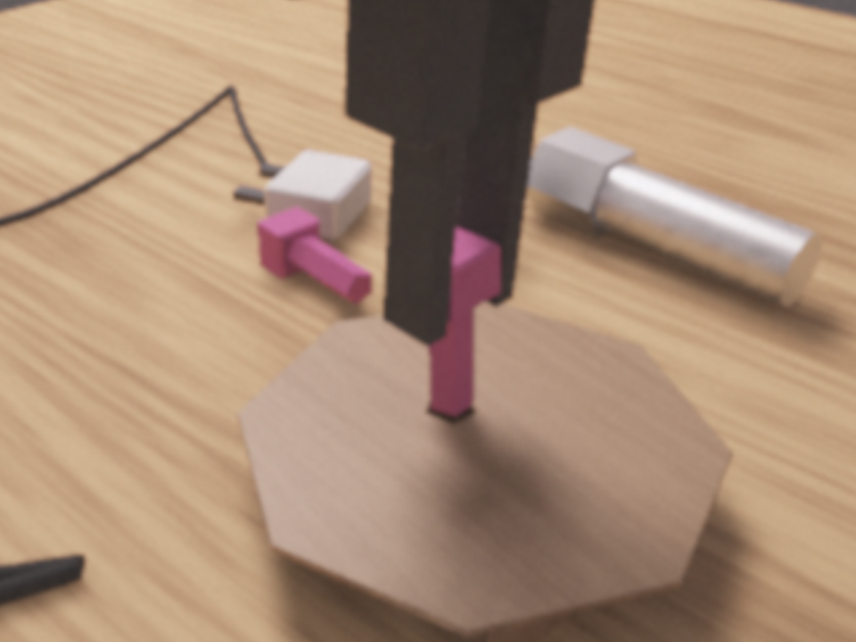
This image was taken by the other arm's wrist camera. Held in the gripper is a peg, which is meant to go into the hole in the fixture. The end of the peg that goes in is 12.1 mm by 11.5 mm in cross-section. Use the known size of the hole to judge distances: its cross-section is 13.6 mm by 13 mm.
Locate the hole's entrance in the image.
(450, 406)
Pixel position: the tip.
(451, 402)
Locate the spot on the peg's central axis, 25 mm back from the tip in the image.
(449, 323)
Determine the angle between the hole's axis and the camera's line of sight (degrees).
51.5°
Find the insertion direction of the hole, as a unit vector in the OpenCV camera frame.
[-0.01, 0.84, 0.54]
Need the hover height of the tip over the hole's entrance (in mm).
1.5 mm
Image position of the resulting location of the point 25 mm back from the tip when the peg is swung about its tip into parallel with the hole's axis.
(455, 324)
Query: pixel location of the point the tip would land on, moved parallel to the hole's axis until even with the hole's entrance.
(451, 406)
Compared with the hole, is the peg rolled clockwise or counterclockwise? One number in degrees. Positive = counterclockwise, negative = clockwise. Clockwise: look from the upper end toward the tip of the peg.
6.6
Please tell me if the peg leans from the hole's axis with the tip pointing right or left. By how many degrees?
right, 3.2°
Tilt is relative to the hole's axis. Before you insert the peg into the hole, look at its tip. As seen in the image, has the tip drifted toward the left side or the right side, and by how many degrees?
The right side, 3.2 degrees
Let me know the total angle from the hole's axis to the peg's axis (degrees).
3.3°
